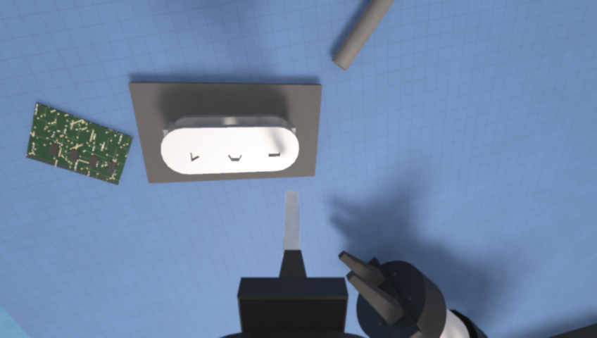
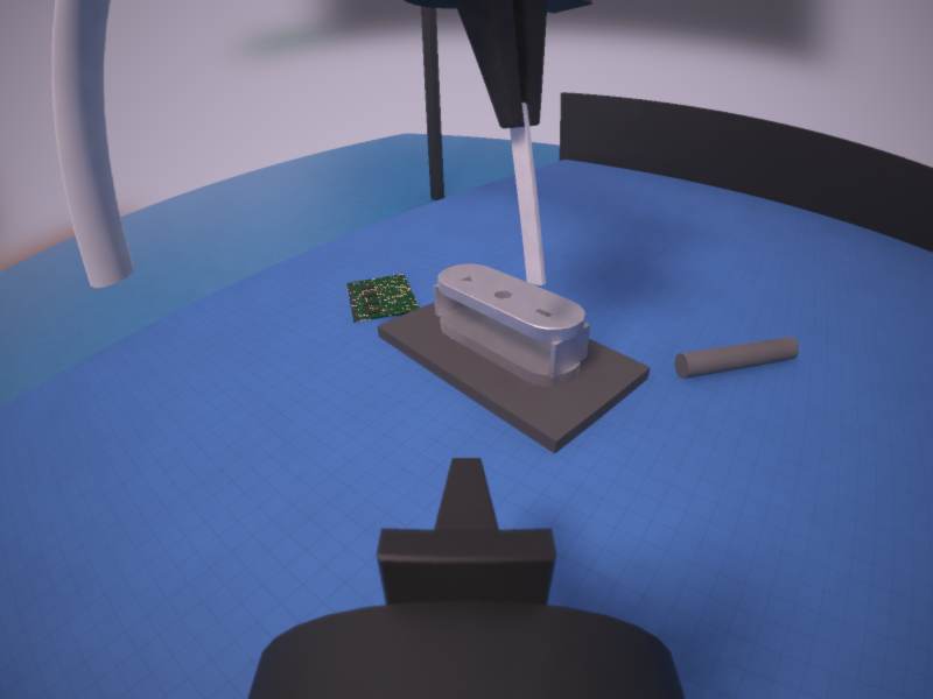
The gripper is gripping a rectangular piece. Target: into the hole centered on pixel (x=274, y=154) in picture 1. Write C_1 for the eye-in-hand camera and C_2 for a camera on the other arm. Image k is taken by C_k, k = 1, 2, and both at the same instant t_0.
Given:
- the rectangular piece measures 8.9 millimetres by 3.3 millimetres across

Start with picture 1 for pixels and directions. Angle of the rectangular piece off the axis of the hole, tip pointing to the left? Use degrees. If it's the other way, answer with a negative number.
-9
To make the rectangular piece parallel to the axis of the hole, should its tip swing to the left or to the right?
Left
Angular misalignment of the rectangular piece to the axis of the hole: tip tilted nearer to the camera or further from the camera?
Further
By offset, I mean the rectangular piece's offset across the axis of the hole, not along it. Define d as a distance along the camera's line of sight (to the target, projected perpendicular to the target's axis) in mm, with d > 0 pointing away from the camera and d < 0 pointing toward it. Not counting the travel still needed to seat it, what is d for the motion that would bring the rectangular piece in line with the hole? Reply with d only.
-21
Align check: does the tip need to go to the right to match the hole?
No
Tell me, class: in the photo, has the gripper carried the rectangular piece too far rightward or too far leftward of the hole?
It has carried it too far rightward.
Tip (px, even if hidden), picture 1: [292, 191]
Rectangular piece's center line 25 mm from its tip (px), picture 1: [291, 211]
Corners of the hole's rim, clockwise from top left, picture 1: [268, 152], [280, 152], [280, 156], [268, 157]
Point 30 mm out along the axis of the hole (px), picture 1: [279, 171]
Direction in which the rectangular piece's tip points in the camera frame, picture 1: [0.00, -0.42, 0.91]
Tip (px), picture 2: [536, 284]
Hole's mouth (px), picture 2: [543, 312]
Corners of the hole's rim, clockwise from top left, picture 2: [534, 310], [539, 308], [552, 314], [548, 317]
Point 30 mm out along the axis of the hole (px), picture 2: [546, 258]
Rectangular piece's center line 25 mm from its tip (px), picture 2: [531, 230]
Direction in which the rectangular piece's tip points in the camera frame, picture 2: [0.14, 0.90, 0.41]
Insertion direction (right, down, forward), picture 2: [0.03, 0.84, 0.54]
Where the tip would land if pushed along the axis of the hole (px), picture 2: [534, 333]
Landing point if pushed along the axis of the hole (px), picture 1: [286, 175]
